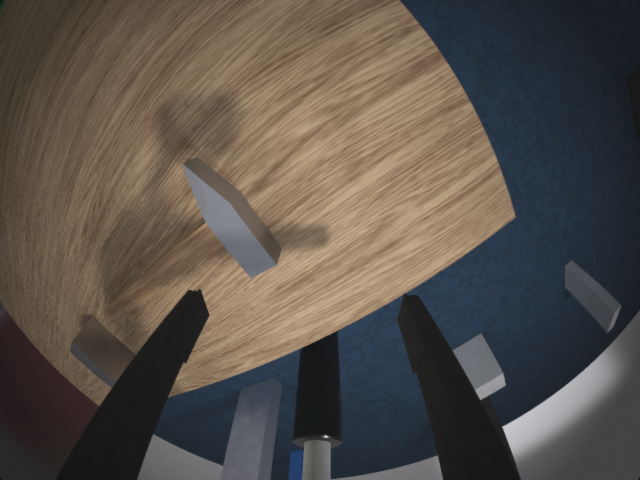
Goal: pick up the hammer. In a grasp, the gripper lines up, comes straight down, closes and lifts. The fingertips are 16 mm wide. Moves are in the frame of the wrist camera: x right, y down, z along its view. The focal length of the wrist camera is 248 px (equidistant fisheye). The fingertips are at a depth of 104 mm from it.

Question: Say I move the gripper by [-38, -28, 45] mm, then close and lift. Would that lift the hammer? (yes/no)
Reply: no

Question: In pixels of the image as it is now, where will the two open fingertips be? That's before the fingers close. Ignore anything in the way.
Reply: [184, 242] and [316, 243]

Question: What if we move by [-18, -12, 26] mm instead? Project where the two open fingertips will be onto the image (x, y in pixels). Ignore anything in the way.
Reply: [197, 268] and [353, 272]

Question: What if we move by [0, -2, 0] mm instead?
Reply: [205, 299] and [400, 303]

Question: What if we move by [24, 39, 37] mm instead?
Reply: [272, 349] and [413, 347]

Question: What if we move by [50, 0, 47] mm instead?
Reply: [314, 287] and [446, 284]

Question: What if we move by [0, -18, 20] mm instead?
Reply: [220, 261] and [389, 263]

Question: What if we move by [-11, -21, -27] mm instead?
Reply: [150, 260] and [397, 266]

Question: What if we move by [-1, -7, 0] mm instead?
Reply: [203, 286] and [399, 291]

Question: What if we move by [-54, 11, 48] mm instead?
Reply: [170, 296] and [290, 305]
